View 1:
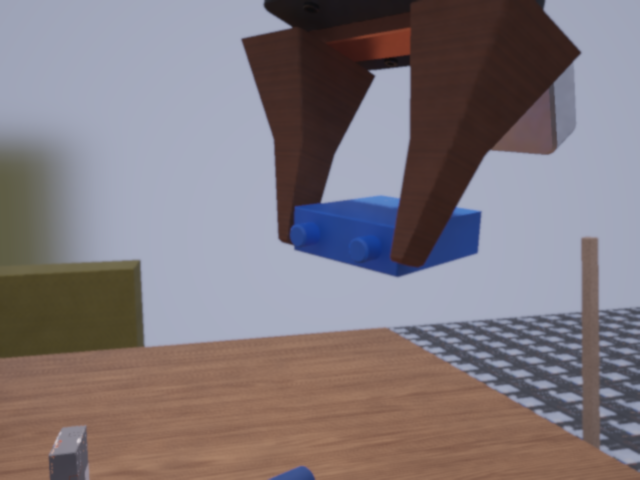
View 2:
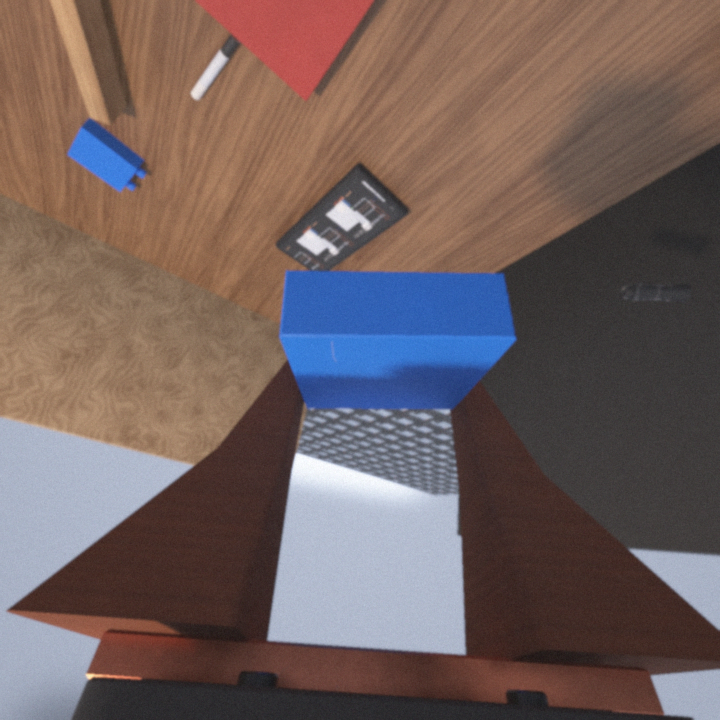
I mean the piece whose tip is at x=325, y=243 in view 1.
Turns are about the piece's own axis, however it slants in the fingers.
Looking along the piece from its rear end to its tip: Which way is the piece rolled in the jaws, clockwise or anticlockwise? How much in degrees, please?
4° anticlockwise

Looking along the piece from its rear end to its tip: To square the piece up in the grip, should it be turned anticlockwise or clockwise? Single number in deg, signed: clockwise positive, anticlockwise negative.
+4

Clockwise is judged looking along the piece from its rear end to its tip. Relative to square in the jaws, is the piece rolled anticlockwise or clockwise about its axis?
anticlockwise

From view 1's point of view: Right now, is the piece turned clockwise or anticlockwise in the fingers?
clockwise
